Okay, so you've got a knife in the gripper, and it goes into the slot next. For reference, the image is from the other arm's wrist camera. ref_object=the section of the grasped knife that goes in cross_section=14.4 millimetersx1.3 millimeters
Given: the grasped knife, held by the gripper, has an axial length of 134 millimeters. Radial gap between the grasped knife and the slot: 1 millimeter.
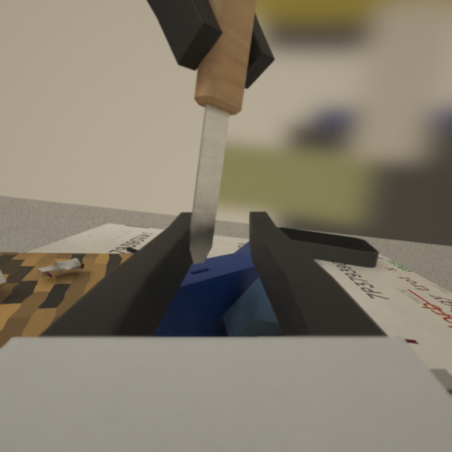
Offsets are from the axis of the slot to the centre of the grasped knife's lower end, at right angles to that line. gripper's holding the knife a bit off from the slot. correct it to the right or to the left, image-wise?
to the right

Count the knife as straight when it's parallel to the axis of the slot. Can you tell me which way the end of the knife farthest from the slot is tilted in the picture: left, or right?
Right

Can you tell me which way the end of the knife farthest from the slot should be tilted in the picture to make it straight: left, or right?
Left

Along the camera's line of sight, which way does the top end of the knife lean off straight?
Away from the camera

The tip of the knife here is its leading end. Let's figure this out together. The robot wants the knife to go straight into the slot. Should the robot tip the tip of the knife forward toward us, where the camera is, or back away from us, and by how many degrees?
Back away from us, 3 degrees.

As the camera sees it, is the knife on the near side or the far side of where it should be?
the near side

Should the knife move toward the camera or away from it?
away

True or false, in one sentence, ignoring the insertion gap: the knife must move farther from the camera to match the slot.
True, it must move farther from the camera.
